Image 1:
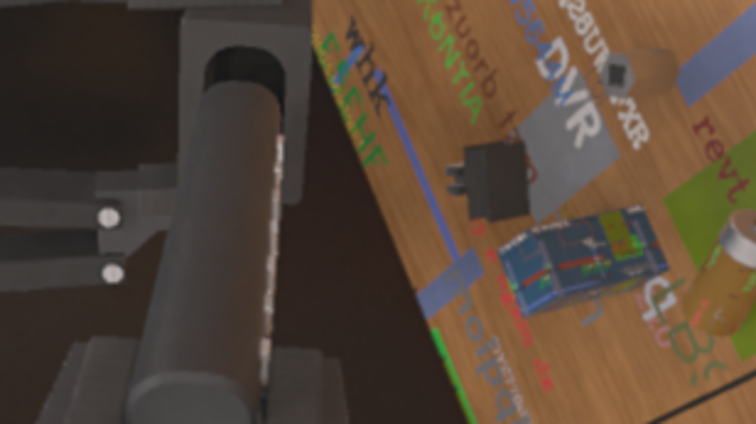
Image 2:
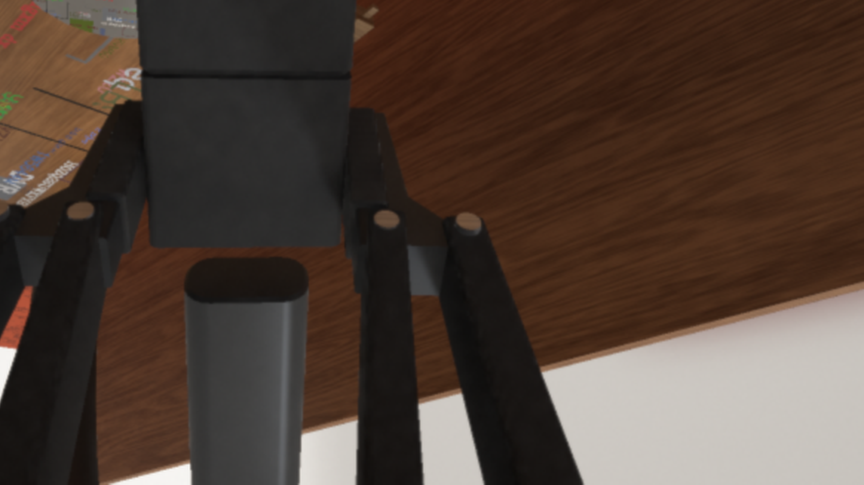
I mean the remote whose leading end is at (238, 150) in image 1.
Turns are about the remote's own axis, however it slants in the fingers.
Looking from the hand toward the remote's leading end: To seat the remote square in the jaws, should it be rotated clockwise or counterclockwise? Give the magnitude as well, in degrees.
0 degrees
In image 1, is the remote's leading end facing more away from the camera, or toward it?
Away
